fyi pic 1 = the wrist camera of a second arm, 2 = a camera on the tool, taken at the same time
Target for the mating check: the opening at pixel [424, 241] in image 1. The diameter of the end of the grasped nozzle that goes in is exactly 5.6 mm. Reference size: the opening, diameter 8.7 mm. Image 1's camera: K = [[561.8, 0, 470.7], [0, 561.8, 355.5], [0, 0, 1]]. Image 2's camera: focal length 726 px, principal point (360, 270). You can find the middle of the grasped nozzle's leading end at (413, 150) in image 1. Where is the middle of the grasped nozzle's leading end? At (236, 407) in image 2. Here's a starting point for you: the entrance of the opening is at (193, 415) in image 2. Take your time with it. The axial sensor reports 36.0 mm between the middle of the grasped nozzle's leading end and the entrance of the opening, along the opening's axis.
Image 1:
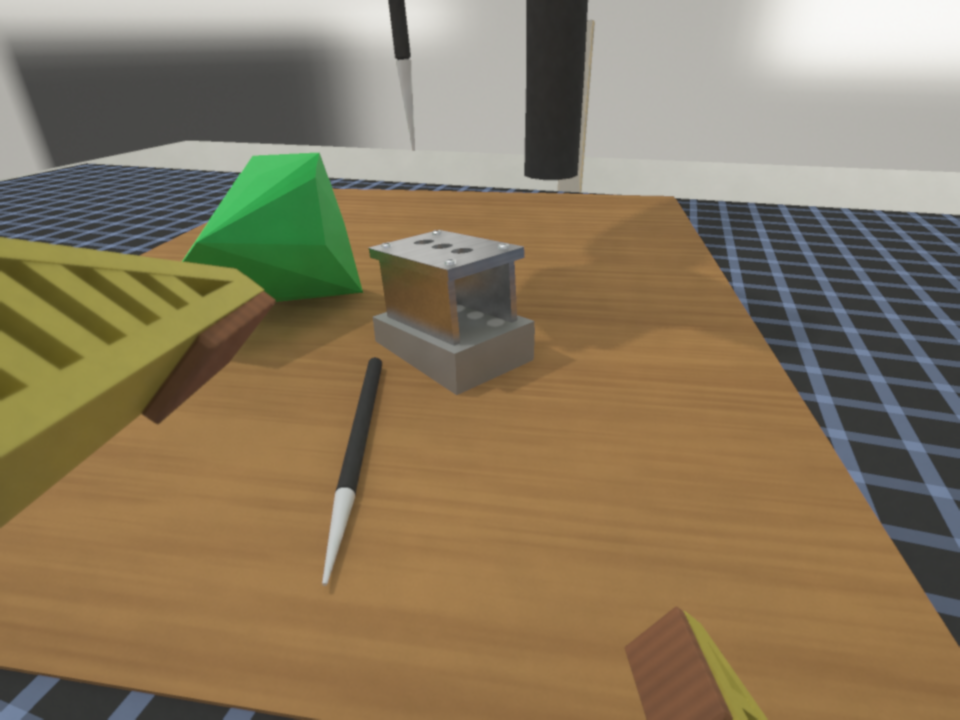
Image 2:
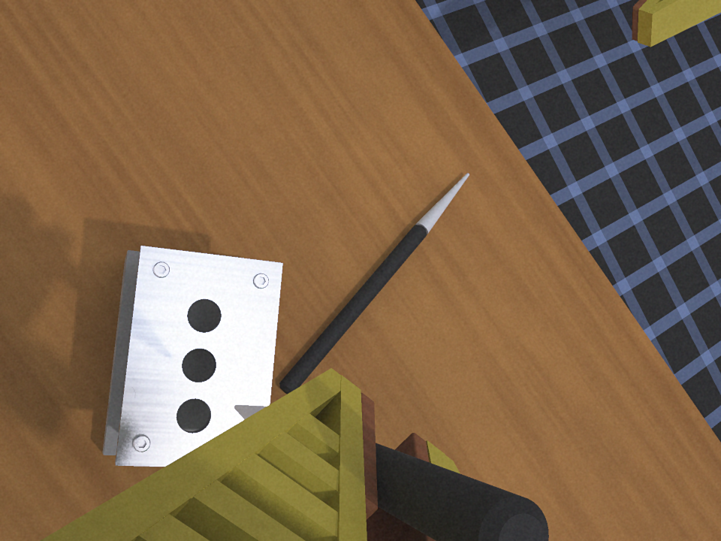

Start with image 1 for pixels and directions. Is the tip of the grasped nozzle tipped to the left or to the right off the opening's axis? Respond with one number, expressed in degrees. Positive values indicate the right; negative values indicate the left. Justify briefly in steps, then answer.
Tip at (413, 150)
30 mm back along its center line: (403, 60)
If it were straight, that would be at (403, 61)
The difference has a component of 0.1 px to the left
At about 2.84 px/mm, that's 0.1 / 2.84 = 0.0 mm
Its tail end leans asin(0.0 / 30) = 0° that way
=> 0

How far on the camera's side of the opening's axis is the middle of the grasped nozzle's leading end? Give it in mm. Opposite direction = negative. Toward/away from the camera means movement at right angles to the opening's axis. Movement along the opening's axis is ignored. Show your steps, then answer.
Tip at (413, 150), opening at (424, 241)
Gap along the axis ≈ 36.0 mm
Pushed straight in, it lands at (424, 245)
Its miss has a component of 3.7 px nearer to the camera
Scale that way ≈ 0.57 px/mm
Offset = 3.7 / 0.57 = 6.5 mm
=> +6.5
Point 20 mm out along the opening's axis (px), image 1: (418, 192)
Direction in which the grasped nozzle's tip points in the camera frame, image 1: [0.08, 0.90, 0.42]
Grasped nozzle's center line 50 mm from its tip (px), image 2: (302, 438)
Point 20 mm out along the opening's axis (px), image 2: (205, 424)
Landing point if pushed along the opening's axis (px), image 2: (210, 394)

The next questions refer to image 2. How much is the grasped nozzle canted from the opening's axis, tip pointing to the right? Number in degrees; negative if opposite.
0

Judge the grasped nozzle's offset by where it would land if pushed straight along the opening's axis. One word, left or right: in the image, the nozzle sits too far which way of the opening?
right
